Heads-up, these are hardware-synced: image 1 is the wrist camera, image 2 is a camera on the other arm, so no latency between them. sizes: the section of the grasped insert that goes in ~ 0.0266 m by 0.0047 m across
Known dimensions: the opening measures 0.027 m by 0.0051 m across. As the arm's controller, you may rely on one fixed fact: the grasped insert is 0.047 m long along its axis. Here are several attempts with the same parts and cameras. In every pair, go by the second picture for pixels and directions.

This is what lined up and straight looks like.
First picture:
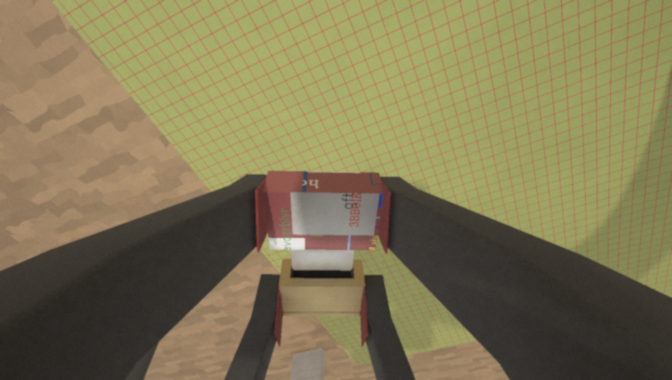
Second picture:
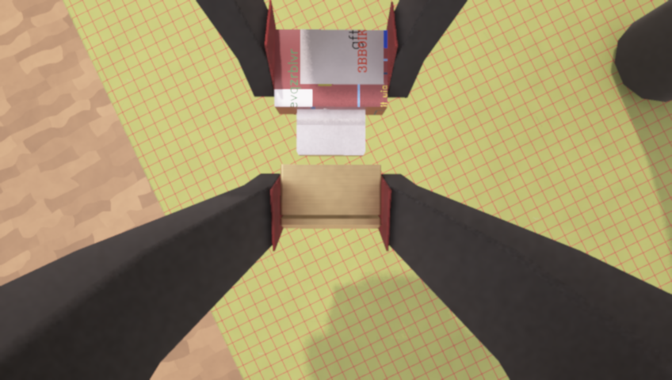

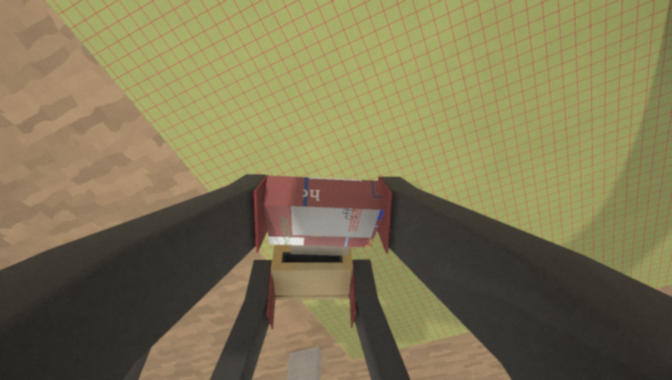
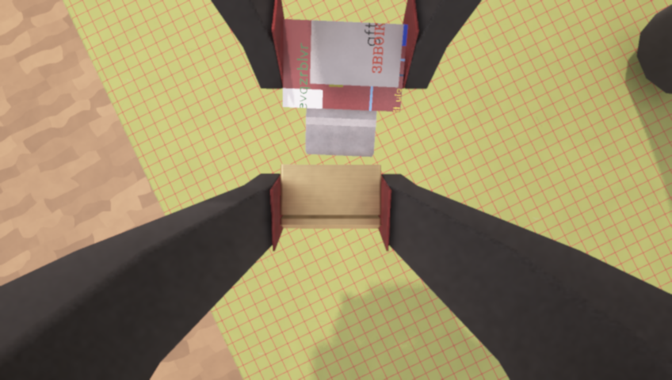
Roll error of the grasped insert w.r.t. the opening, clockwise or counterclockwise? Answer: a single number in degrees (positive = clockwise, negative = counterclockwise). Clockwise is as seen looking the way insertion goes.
+1

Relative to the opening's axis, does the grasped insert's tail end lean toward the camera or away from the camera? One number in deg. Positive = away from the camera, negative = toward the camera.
-16

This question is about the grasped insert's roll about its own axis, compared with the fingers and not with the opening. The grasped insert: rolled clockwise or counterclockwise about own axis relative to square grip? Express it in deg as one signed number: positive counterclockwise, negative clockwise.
0
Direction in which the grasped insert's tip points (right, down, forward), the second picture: [-0.04, 0.96, 0.26]
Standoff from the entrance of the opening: 4.7 mm

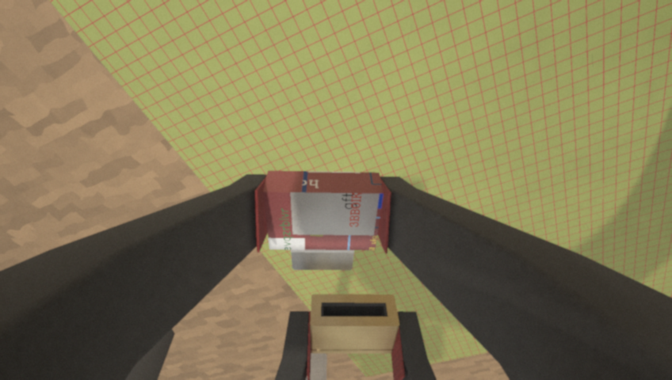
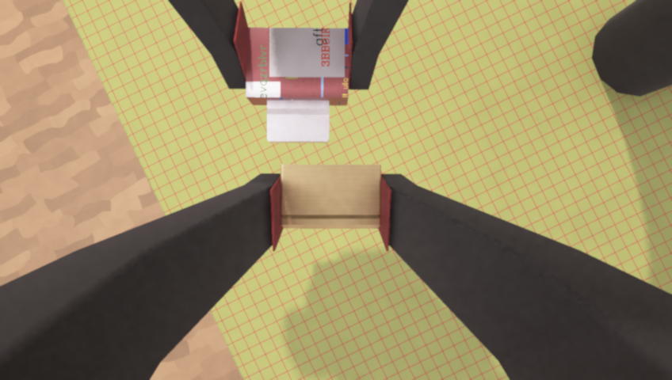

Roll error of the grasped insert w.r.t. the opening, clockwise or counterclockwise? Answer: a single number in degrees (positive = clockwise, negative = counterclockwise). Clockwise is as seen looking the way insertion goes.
0

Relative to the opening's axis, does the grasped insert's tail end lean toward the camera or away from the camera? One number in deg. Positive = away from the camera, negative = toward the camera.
0

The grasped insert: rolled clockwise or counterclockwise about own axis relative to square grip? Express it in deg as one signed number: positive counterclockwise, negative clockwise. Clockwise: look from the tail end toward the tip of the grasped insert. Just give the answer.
0
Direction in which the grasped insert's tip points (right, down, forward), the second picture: [0.00, 1.00, -0.02]
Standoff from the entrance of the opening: 11.8 mm

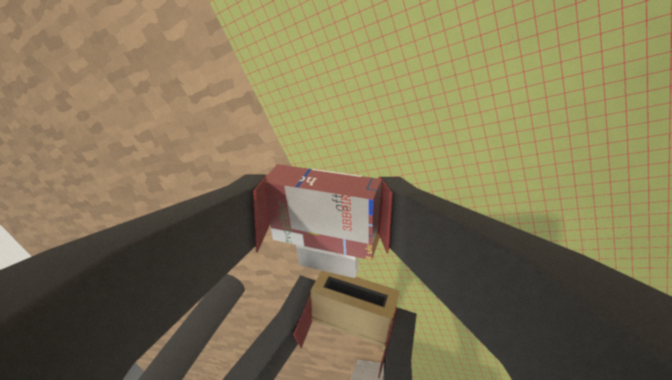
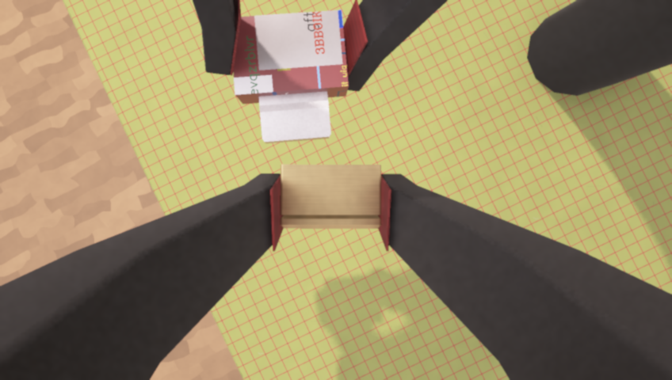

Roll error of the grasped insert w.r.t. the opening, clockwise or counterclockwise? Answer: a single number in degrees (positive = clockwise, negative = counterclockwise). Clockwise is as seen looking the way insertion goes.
-2

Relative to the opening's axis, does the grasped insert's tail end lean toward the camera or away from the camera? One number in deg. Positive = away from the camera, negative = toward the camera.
0

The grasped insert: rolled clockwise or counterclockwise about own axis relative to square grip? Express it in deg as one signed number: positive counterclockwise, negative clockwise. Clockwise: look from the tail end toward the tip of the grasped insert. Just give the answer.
-20
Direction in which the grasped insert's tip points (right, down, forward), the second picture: [0.09, 1.00, -0.02]
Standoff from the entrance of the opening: 10.3 mm

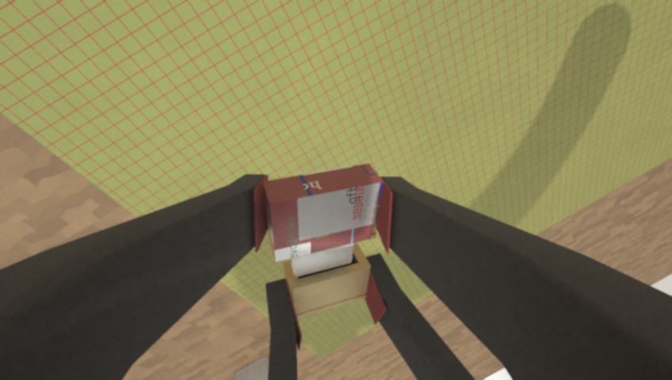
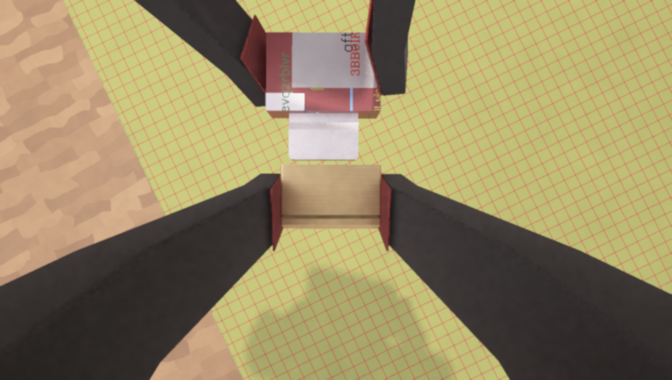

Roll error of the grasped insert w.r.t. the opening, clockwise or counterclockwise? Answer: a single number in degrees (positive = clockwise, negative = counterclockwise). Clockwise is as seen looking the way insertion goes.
+1

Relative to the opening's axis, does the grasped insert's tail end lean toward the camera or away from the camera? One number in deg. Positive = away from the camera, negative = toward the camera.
0

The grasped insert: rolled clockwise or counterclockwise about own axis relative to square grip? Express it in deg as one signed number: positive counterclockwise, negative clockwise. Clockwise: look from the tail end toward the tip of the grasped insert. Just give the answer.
+19
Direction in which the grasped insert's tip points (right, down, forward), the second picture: [0.00, 1.00, -0.02]
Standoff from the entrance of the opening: 2.4 mm
